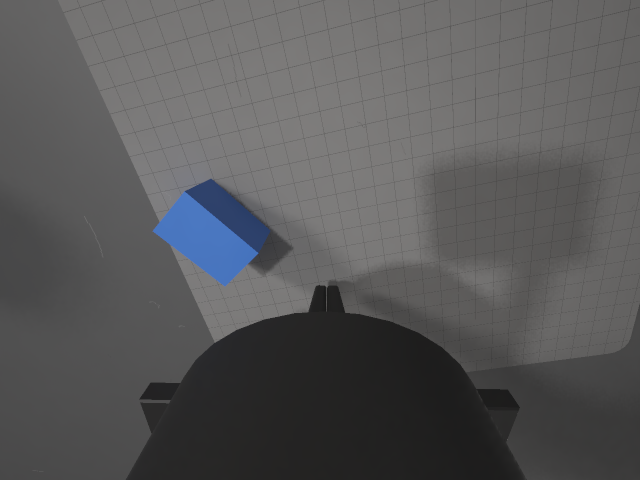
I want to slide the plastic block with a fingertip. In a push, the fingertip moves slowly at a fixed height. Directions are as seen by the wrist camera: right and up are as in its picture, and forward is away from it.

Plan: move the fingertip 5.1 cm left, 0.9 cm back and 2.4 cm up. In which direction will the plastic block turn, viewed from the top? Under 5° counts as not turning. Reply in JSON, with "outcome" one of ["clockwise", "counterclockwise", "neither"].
{"outcome": "clockwise"}
